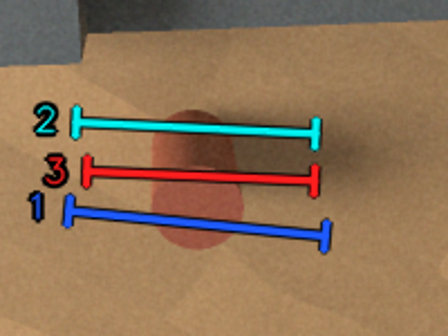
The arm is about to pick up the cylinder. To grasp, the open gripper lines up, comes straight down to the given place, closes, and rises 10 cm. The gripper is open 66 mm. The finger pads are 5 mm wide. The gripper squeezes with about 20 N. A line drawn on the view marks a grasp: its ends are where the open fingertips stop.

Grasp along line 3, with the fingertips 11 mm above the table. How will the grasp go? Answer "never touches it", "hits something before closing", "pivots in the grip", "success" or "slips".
success
